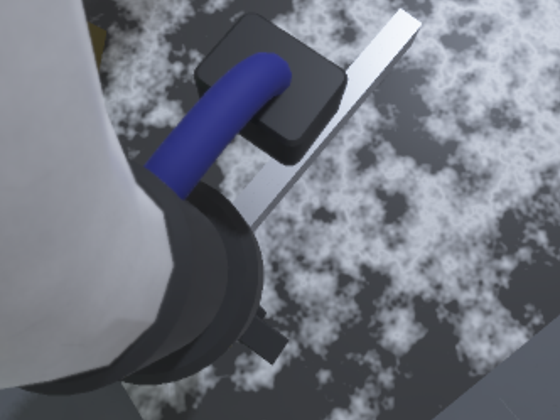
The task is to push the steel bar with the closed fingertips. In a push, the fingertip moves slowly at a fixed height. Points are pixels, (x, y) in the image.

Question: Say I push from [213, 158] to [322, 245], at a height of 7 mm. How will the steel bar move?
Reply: It slides, and turns counterclockwise by about 35° (seen from above).

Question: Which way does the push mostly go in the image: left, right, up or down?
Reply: right
